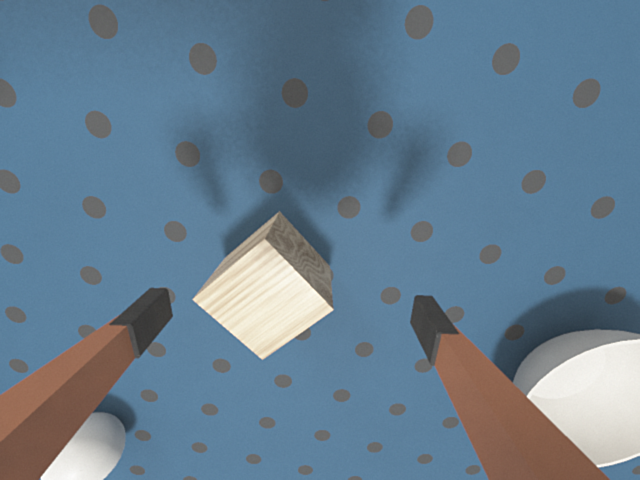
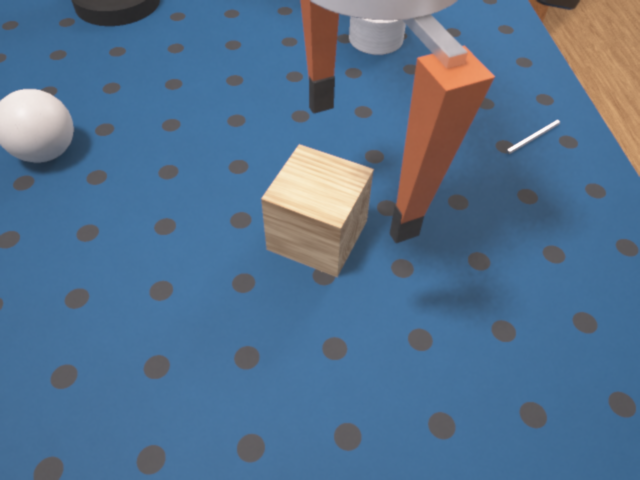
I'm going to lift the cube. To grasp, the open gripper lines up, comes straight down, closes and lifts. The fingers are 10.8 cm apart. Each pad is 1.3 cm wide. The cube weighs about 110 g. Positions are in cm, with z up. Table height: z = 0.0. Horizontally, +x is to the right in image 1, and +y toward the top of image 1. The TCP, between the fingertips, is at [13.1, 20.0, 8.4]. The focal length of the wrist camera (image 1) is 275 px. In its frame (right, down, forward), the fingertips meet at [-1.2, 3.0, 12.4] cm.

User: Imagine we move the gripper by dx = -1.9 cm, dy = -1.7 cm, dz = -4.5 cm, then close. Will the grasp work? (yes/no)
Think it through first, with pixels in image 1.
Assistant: Open fingertips: [182, 285] and [355, 290]
Their height above the table: 3.9 cm
Way in: clear.
The fingers overlap it by 1.7 cm from their tips.
Width at the pads: 7.9 cm
Once gripped, the pads press on it head-on.
Weight: about 110 g
Center of mass: [271, 280], 0.1 cm horizontally from the middle of where it's gripped
The pads can hold that.
Answer: yes
